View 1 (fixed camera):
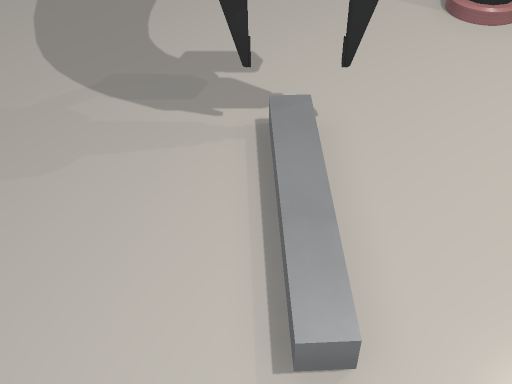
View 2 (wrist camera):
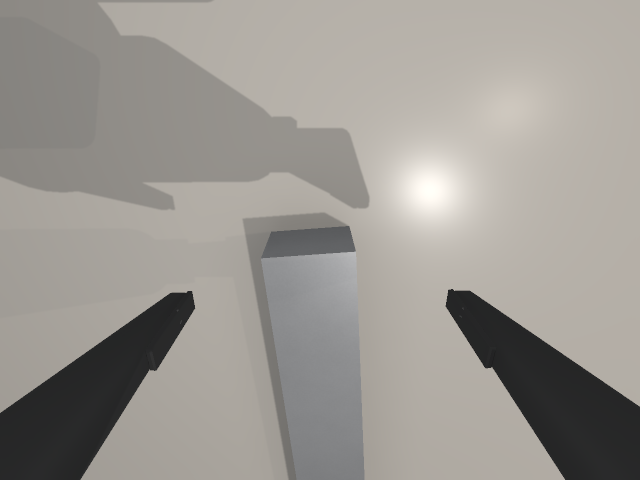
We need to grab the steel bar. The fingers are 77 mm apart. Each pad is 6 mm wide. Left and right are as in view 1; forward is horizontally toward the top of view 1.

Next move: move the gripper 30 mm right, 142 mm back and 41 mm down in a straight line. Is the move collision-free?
No
